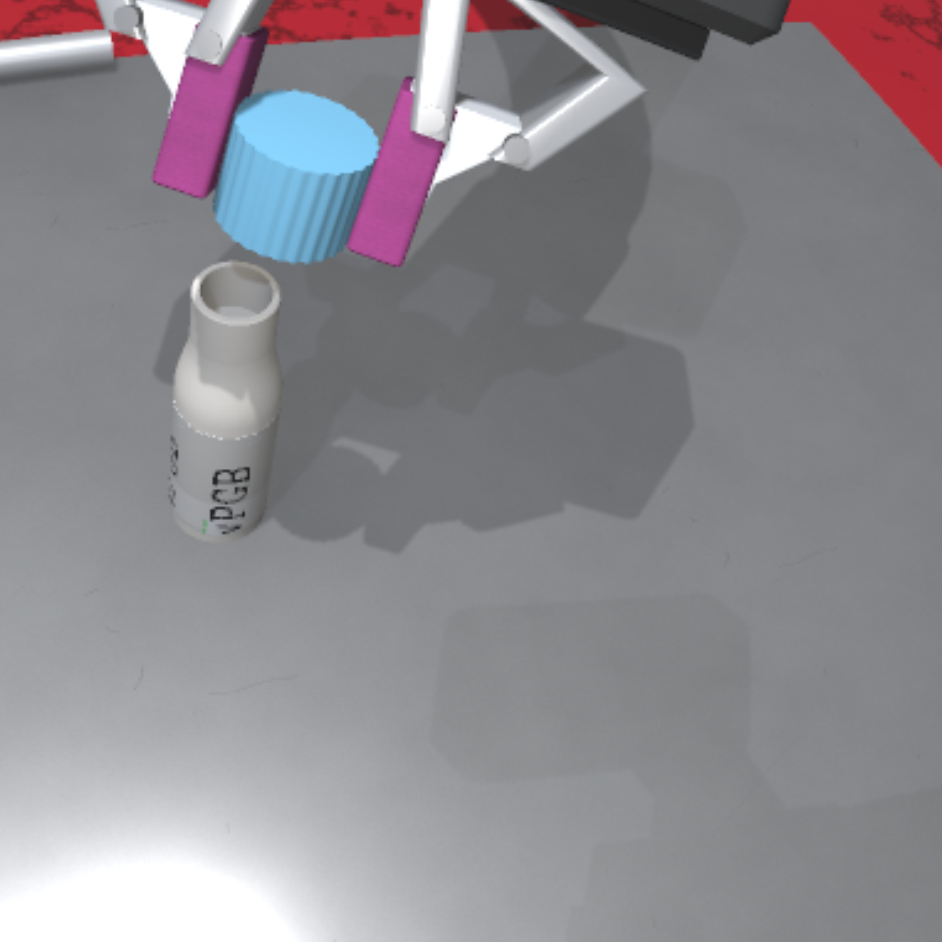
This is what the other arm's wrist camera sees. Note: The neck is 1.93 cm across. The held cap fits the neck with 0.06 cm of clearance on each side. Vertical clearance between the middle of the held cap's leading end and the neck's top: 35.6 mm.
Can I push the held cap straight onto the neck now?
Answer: No. Tilt the held cap's upper end 8 degrees to the left and 6 degrees nearer to the camera, pivoting on its lower end. Move the held cap 7.5 mm to the left and 14.6 mm further from the camera. Then guide it straight on.

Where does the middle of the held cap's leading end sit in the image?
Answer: [282, 217]

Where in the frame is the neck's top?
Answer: [236, 291]

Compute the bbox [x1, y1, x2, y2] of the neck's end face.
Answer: [191, 260, 281, 324]

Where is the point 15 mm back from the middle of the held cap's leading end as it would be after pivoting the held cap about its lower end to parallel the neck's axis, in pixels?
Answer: [289, 153]

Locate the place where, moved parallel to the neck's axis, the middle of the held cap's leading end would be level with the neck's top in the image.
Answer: [266, 345]
